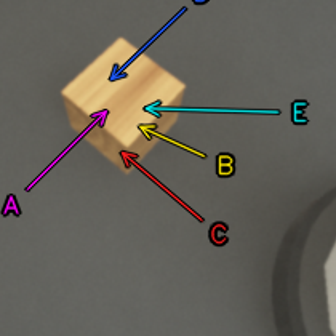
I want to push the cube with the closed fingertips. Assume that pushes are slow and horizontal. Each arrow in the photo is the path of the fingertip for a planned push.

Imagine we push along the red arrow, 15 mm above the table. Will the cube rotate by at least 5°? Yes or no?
Yes
